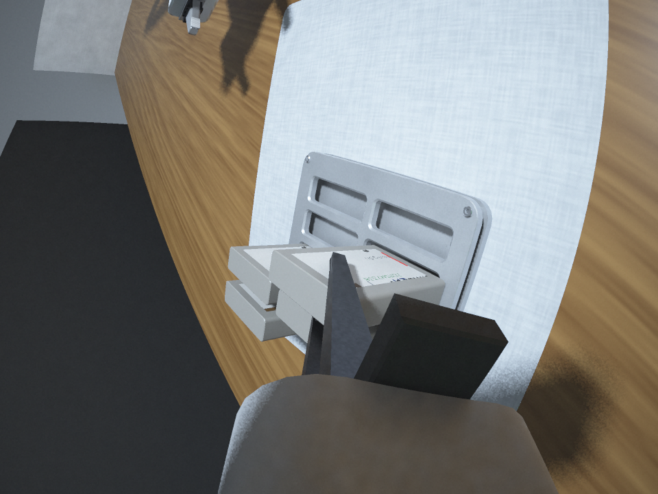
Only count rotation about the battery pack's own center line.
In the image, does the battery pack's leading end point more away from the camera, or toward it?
Away
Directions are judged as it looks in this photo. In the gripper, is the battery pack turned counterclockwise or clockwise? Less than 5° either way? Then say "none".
Counterclockwise
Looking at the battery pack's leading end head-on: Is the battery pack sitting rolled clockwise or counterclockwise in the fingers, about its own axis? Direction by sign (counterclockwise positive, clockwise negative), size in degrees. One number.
-8.4
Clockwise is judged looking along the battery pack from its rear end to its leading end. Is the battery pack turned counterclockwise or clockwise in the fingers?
Counterclockwise
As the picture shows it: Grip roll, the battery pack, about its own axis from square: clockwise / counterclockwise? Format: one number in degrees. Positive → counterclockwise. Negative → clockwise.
8.4
